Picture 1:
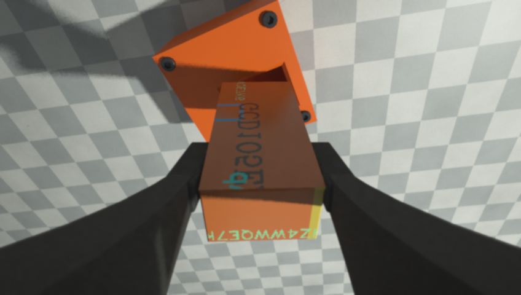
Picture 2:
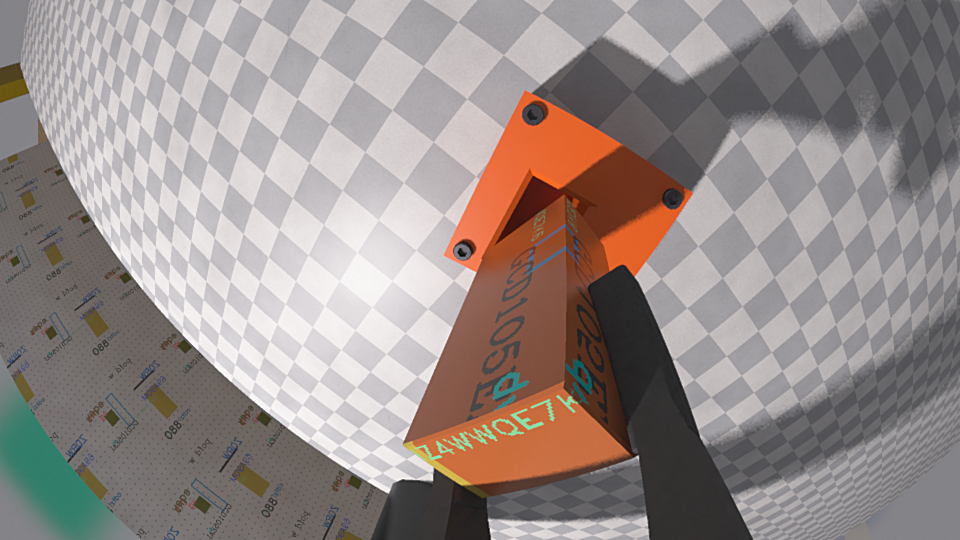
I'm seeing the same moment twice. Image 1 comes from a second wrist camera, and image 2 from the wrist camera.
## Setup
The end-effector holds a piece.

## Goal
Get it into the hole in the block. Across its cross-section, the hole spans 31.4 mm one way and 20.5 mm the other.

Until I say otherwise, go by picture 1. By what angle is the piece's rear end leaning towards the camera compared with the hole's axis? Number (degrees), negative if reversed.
+1
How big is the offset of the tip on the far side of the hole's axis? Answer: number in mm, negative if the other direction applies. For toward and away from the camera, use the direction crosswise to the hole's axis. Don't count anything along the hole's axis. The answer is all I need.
-2.2
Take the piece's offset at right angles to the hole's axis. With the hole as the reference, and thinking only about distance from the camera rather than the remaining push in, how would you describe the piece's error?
Closer to the camera than the target
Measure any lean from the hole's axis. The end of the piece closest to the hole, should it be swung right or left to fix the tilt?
It should be swung right.
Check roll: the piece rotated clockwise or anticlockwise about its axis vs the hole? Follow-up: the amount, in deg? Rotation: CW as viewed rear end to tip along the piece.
Clockwise, 22 degrees
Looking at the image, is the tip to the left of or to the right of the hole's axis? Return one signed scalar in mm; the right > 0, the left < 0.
-1.1
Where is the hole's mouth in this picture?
[259, 96]
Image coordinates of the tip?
[256, 101]
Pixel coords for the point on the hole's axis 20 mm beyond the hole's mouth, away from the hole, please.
[258, 116]
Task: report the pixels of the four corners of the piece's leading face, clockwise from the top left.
[223, 83], [289, 82], [286, 118], [226, 119]
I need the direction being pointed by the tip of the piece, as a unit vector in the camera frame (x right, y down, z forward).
[-0.03, -0.57, 0.82]
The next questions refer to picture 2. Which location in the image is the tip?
[543, 248]
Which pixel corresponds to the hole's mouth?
[537, 233]
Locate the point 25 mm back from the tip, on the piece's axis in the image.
[538, 293]
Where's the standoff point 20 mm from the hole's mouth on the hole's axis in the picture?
[534, 258]
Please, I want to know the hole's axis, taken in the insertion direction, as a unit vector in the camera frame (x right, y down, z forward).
[0.18, -0.46, 0.87]
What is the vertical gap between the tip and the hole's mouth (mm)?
9.8 mm
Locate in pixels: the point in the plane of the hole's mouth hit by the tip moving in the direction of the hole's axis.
[544, 236]
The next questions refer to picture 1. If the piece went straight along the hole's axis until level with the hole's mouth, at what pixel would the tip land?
[257, 92]
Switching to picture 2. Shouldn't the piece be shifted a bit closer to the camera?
Yes
